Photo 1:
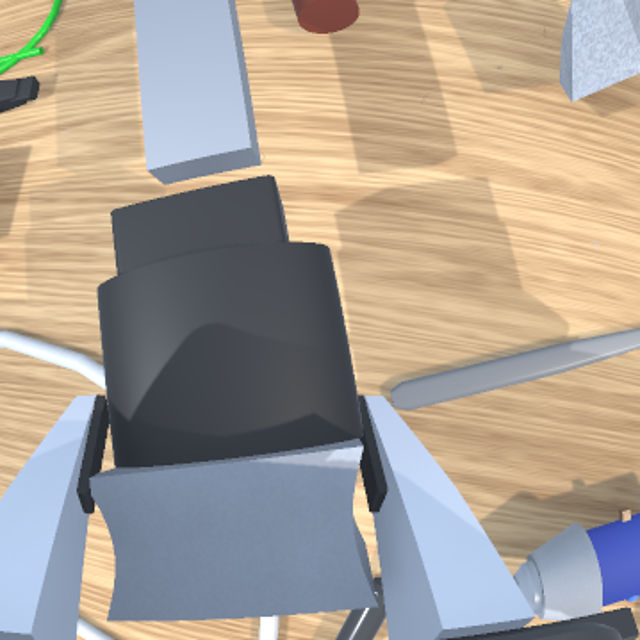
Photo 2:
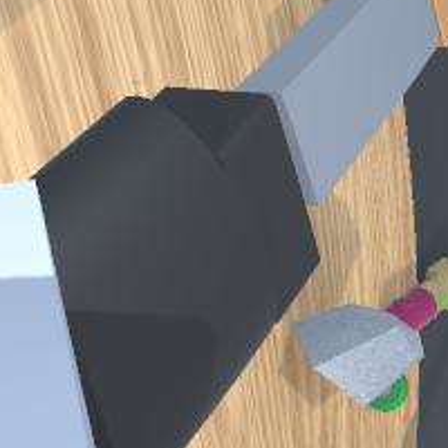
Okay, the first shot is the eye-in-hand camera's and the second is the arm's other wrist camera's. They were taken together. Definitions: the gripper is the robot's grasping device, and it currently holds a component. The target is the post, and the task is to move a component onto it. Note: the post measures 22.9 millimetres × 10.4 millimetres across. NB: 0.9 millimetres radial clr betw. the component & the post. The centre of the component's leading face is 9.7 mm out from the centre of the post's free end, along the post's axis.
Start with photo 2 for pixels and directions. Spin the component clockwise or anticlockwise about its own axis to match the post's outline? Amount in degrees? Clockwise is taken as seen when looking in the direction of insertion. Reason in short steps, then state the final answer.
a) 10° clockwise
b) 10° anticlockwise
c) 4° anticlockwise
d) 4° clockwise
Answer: Across its leading end, its midline runs from (195, 168) to (301, 186)
Matched to the post, that would run from (196, 171) to (300, 182)
So it's rolled about 4° clockwise
Answer: c

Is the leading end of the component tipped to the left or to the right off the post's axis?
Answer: Left

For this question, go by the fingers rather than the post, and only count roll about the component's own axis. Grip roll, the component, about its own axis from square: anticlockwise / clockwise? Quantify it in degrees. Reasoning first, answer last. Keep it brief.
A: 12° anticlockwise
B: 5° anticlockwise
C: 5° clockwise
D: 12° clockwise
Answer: Across its leading end, its midline runs from (195, 168) to (301, 186)
Square in the fingers, that would run from (192, 157) to (303, 197)
So it's rolled about 12° anticlockwise
Answer: A

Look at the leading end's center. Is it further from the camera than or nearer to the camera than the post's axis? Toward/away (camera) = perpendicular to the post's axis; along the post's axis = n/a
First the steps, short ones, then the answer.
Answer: Photo 2: leading end at (245, 176), post at (276, 150)
Photo 1: leading end at (201, 208), post at (204, 166)
Let g be the gap along the axis, d the offset away from photo 2's camera, and s the offset to the right in photo 2
s ≈ -0.7 mm
In photo 2 it looks 6.5 mm out along the axis: 0.78 g + 0.63 d = 6.5
In photo 1 it looks -1.8 mm across the axis (right is positive): 0.81 d + 0.59 s = -1.8
Solving: g = 9.7 mm, d = -1.7 mm
Answer: Nearer
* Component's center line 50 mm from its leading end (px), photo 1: (234, 444)
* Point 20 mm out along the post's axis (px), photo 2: (206, 224)
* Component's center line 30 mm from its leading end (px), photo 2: (128, 312)
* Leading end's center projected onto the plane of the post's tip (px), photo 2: (277, 142)
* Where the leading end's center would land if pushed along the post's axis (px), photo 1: (196, 167)
